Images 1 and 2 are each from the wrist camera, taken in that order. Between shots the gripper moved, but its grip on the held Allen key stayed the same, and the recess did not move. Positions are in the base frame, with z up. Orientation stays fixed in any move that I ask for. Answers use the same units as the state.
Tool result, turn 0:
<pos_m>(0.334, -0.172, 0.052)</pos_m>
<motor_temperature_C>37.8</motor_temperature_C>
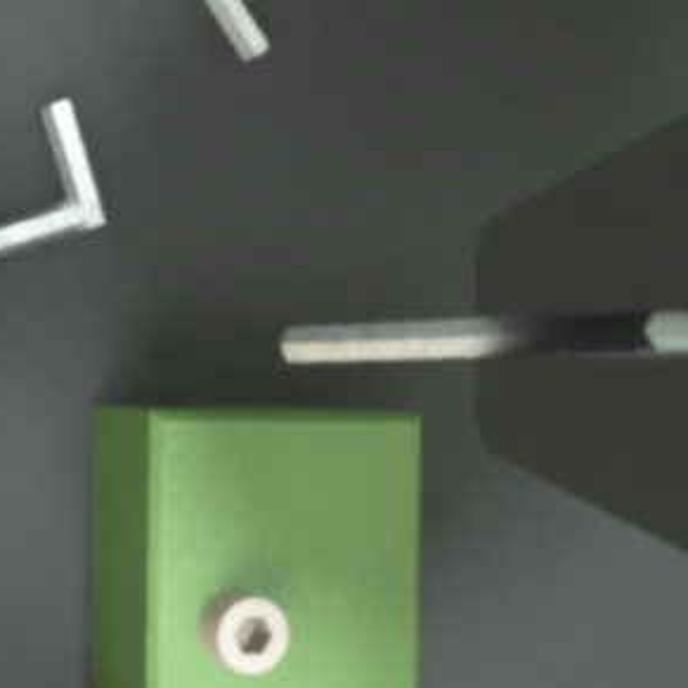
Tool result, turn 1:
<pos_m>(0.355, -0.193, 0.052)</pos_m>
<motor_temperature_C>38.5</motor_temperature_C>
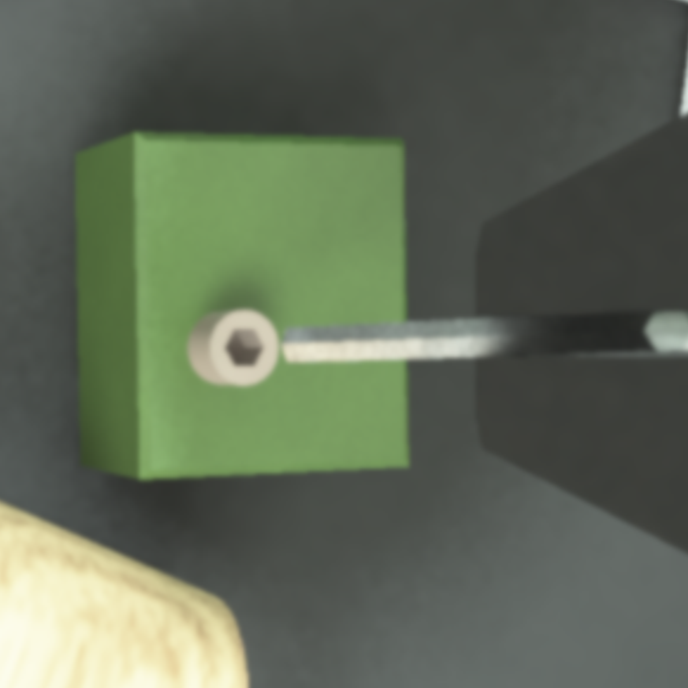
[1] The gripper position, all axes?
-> (0.355, -0.193, 0.052)
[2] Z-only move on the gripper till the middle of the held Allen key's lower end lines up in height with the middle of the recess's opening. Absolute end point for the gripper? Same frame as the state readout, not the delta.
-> (0.355, -0.193, 0.043)
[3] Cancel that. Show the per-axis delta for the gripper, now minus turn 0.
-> (0.021, -0.021, 0.000)
